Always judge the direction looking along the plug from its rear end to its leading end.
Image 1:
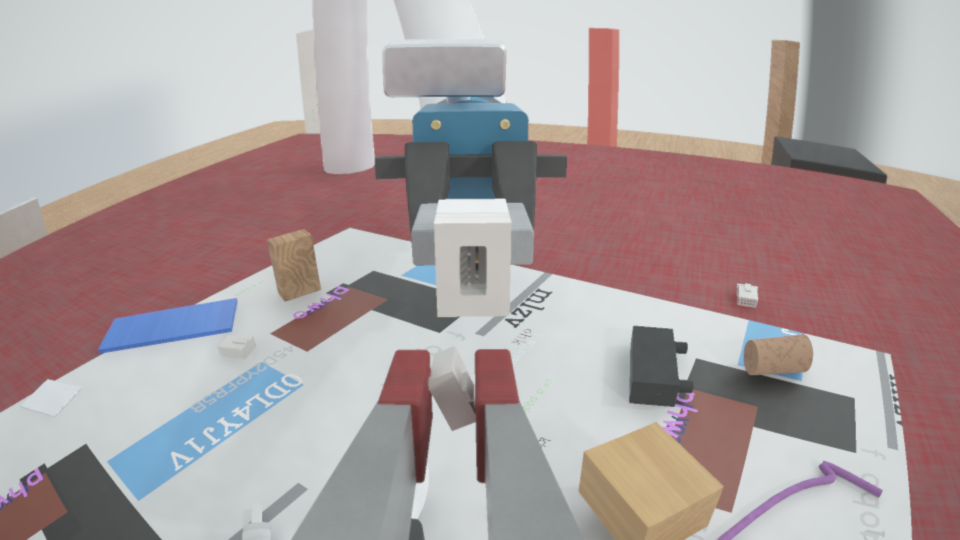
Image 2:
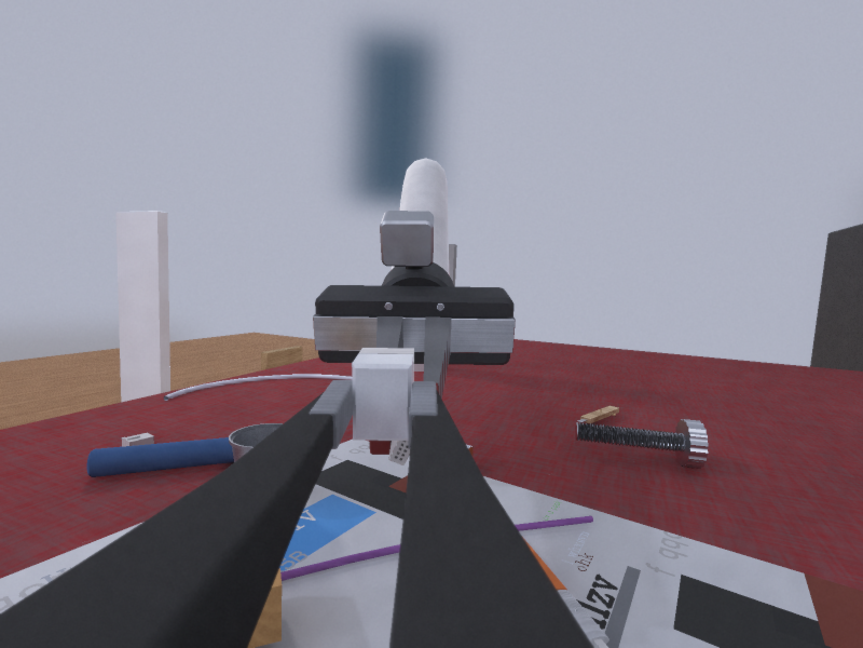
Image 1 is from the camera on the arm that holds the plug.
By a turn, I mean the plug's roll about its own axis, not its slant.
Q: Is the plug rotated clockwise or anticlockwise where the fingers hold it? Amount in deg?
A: Anticlockwise, 23.6°
